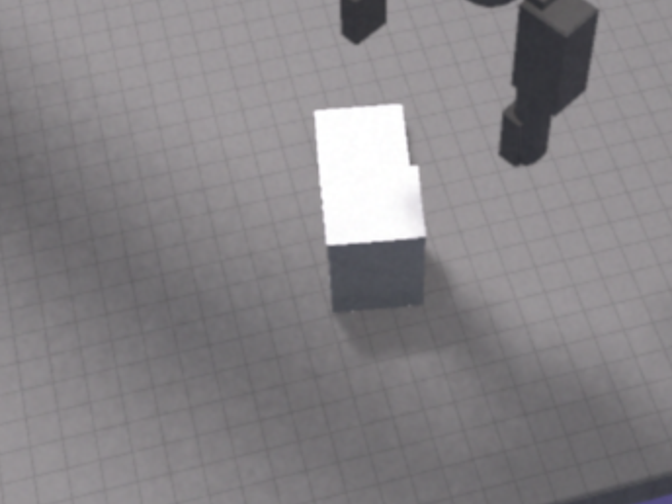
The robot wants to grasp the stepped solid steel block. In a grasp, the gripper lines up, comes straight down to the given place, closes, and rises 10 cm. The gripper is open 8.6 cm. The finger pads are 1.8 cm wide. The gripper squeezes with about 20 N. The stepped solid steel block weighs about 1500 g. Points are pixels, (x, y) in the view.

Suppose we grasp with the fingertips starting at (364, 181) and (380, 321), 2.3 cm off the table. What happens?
It's held firmly, and lifts cleanly.
